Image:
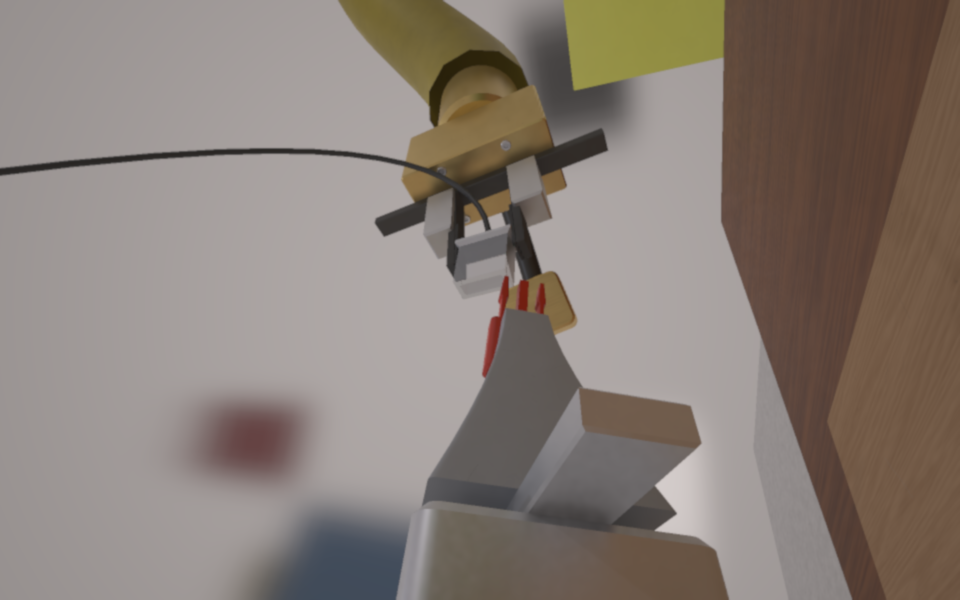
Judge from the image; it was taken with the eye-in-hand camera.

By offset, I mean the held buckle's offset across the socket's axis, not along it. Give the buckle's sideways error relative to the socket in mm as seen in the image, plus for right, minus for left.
+14.6 mm

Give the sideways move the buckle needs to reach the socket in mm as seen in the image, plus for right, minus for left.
-14.6 mm

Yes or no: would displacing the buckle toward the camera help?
No

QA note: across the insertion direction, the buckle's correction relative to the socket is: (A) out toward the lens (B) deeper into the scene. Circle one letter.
B

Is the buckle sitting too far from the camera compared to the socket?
No

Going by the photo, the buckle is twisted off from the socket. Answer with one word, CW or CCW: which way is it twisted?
CW
